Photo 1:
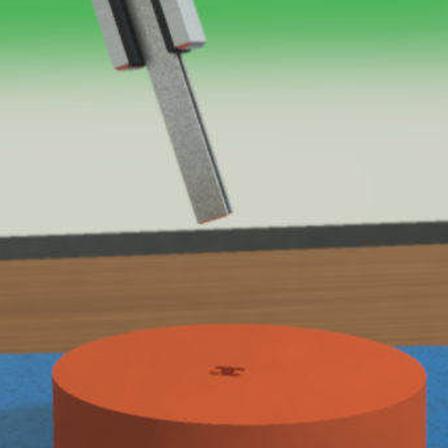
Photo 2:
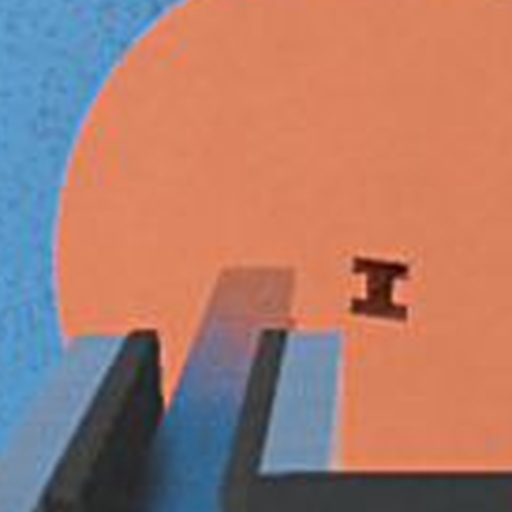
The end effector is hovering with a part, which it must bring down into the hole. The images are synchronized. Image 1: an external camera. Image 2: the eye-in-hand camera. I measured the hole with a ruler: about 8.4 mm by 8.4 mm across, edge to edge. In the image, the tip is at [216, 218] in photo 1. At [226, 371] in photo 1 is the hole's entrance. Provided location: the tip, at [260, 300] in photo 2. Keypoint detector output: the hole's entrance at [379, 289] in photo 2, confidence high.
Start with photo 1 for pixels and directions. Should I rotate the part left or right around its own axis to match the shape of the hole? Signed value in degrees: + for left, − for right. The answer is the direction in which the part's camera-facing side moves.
3.4
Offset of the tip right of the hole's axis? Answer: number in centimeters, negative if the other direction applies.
-0.25
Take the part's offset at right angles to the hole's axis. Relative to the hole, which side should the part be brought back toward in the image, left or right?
Right
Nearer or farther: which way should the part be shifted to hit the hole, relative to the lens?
Farther
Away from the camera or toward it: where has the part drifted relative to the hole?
Toward it
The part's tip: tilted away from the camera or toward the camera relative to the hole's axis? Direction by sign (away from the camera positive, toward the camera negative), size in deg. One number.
-6.1
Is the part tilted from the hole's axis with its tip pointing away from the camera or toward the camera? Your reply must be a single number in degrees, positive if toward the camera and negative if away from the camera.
6.1
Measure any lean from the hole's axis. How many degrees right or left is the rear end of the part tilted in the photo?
17.6° left.
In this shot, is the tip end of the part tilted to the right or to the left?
It's tilted to the right.
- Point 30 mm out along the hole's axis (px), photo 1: [225, 261]
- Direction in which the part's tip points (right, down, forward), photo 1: [0.31, 0.95, -0.04]
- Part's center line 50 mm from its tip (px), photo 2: [208, 483]
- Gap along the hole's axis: 4.29 cm
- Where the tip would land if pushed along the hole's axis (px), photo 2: [384, 226]
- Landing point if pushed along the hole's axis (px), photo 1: [217, 380]
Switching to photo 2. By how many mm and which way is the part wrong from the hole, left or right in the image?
0.7 mm right
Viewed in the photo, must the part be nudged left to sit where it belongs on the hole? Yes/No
Yes
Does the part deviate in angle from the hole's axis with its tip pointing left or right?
Left
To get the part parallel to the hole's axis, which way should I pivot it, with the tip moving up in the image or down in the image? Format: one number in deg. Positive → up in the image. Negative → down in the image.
-2.3
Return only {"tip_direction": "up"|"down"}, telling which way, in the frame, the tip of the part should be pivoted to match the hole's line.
{"tip_direction": "down"}
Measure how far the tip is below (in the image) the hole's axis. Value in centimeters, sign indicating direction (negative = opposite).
-0.90
